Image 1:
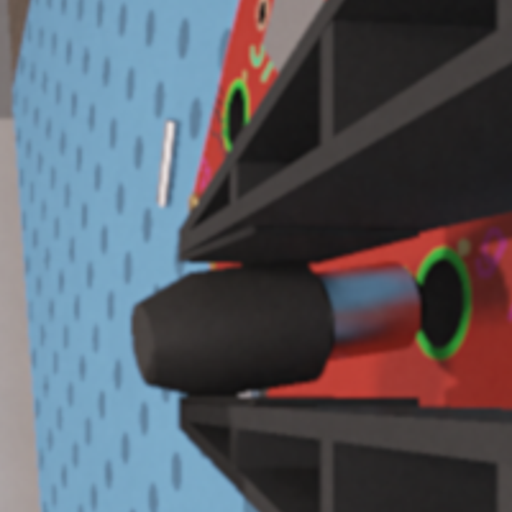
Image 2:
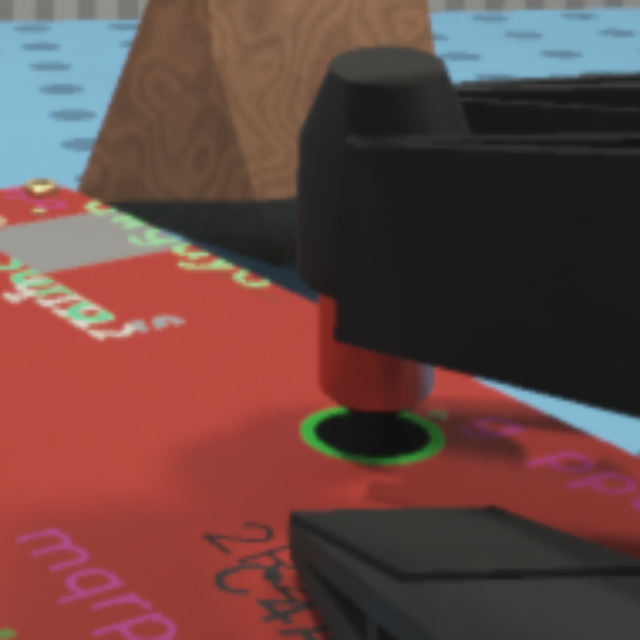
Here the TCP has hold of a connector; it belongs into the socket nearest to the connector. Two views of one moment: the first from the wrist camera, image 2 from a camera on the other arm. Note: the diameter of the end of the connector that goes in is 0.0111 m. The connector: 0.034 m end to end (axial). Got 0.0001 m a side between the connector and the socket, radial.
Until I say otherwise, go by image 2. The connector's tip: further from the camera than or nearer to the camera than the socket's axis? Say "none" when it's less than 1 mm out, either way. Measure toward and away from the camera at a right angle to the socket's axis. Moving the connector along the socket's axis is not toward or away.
none
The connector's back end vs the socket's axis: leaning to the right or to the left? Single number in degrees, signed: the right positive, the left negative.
-1
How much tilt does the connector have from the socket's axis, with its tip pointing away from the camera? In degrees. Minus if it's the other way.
9
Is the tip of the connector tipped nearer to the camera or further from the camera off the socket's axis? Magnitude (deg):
9 degrees further
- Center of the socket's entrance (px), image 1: (440, 303)
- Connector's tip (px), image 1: (409, 303)
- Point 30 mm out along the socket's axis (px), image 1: (206, 301)
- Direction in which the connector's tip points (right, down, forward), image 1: [0.98, -0.15, 0.13]
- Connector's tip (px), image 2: (374, 395)
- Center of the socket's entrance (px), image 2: (372, 434)
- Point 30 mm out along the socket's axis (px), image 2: (390, 137)
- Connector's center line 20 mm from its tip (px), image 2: (381, 210)
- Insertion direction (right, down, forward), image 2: [0.01, 0.95, 0.31]
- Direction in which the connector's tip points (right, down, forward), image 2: [0.06, 0.89, 0.44]
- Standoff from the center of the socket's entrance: 4.1 mm
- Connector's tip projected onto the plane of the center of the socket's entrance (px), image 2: (372, 434)
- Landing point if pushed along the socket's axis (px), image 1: (440, 303)
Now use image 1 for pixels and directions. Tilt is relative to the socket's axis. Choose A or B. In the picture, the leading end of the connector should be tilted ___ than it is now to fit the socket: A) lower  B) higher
A
